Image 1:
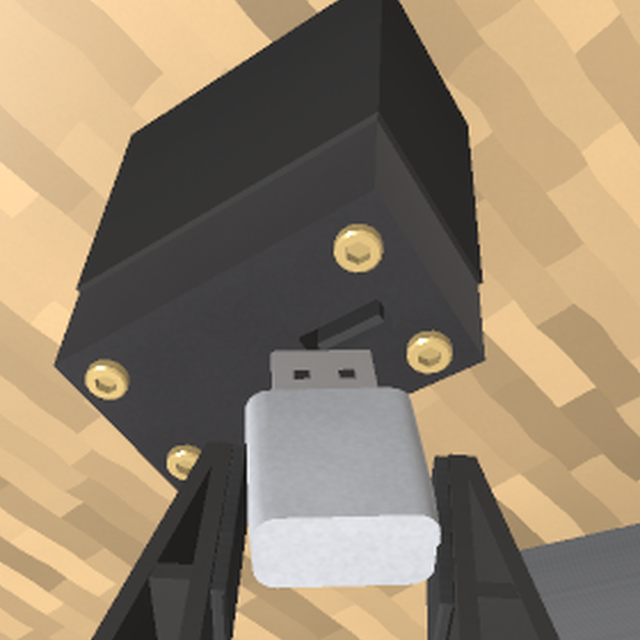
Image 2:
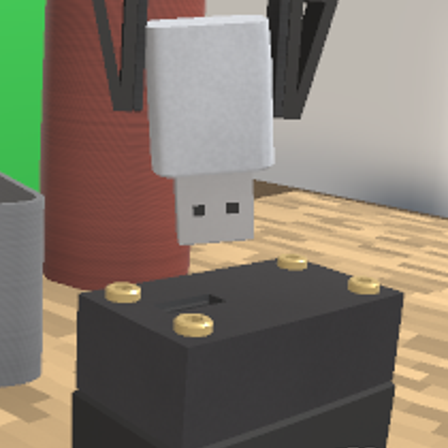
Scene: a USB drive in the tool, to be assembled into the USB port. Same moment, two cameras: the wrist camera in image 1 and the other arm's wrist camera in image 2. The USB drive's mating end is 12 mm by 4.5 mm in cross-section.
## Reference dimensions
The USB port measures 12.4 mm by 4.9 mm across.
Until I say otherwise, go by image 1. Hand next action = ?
Swing the USB drive's rear end 6.6 degrees left and 7.4 degrees to the far side, pivoting on its tip. Roll it 33.7 degrees counterclockwise, as seen from its rear end. Shift the USB drive 3.0 mm right and 3.8 mm to the far side. Then slide it straight in.
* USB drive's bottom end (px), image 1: (320, 365)
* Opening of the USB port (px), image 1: (346, 331)
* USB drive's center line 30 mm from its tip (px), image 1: (341, 521)
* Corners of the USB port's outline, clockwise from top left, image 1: (297, 338), (377, 298), (396, 325), (316, 363)
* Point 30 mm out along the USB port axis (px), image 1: (337, 492)
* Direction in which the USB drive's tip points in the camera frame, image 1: [-0.04, -0.63, 0.77]
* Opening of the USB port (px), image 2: (190, 303)
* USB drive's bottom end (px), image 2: (215, 238)
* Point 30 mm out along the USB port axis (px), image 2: (200, 123)
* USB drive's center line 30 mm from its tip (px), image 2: (207, 51)
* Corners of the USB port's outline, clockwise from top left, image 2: (151, 304), (208, 293), (227, 301), (170, 313)
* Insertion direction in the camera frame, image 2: [-0.05, 0.98, 0.21]
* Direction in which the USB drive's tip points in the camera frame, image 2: [0.05, 0.94, 0.34]
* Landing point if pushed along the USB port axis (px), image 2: (210, 310)
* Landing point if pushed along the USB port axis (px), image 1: (325, 306)
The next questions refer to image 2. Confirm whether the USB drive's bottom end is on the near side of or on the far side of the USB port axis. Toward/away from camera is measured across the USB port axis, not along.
Near side
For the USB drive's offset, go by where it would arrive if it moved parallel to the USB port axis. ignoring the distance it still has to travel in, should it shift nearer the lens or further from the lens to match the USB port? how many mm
further from the lens, 3.4 mm
